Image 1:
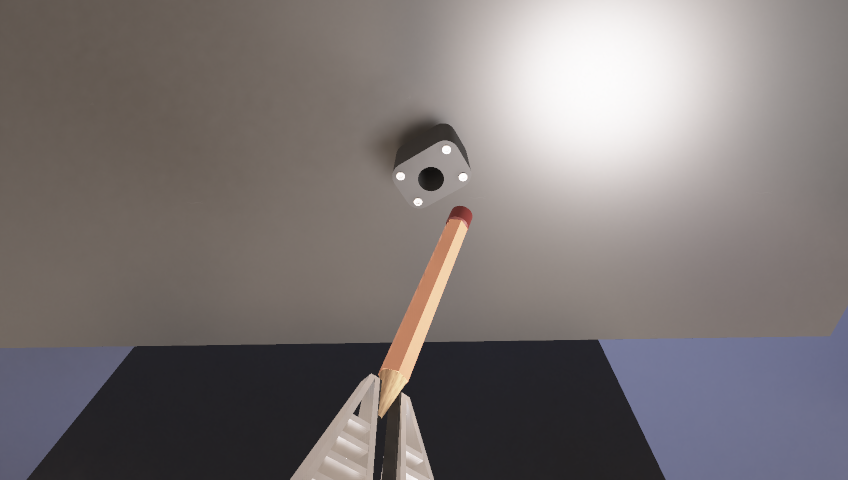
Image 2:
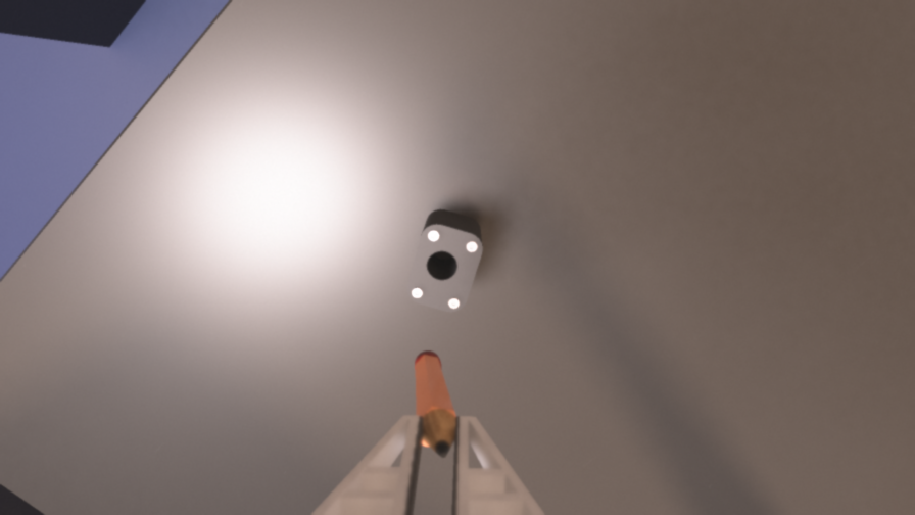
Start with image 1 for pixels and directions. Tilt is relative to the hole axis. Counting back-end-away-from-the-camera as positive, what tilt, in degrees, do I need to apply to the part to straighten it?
-9 degrees
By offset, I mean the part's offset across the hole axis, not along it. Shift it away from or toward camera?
Away
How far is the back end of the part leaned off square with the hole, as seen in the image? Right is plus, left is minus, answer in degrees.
-18°
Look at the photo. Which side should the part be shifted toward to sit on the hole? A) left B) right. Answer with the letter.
A
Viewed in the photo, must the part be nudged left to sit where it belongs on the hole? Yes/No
Yes
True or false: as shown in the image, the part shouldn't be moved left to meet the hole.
False
